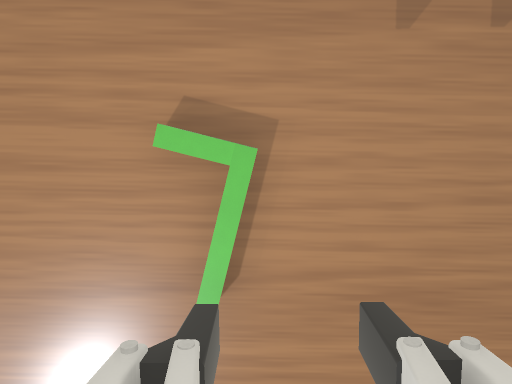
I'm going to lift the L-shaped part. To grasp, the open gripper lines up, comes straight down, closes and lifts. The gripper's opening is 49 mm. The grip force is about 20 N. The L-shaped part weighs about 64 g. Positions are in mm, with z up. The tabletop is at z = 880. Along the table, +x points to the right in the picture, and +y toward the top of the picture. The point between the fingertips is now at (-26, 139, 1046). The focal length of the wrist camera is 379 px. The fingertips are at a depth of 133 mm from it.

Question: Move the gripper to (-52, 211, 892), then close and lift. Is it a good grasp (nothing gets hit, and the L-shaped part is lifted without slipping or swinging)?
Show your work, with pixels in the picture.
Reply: Open fingertips: (203, 133) and (270, 132)
Their height above the table: 12 mm
Way in: a finger hits the L-shaped part at (200, 145).
Answer: No.

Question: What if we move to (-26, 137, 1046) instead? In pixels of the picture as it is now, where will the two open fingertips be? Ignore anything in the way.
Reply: (219, 334) and (358, 333)

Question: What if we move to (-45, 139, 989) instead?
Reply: (194, 273) and (292, 272)
